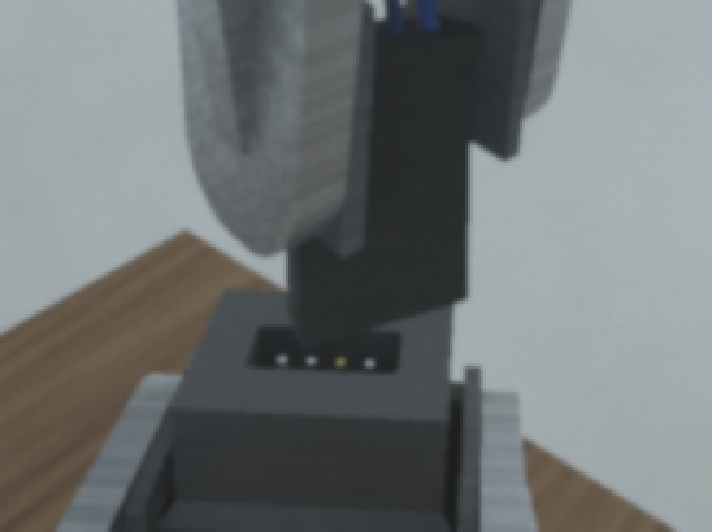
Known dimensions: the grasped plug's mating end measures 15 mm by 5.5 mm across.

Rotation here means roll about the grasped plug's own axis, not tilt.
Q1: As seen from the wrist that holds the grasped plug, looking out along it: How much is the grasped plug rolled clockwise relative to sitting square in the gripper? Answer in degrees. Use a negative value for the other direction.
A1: +22
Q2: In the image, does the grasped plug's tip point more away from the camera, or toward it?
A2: away
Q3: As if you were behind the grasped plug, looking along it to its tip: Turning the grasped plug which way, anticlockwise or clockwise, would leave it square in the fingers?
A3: anticlockwise
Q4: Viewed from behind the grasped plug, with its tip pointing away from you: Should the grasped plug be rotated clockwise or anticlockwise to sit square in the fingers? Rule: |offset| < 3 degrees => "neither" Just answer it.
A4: anticlockwise
